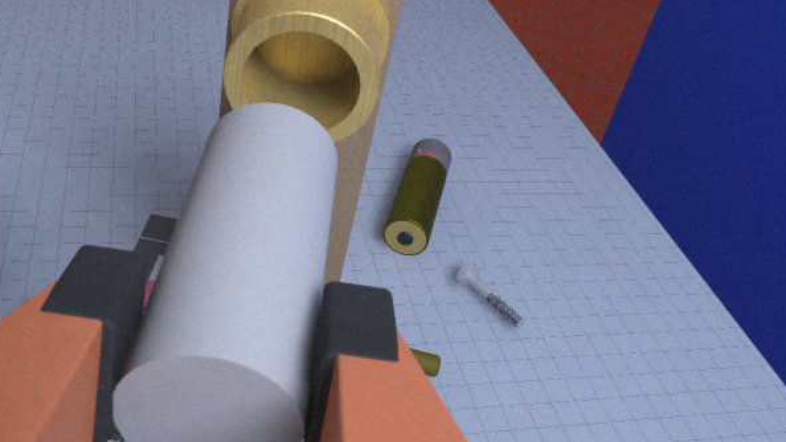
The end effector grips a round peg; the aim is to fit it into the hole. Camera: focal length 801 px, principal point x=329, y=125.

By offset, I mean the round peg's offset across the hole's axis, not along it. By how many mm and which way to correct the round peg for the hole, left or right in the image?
3 mm right
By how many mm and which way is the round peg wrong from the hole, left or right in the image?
3 mm left
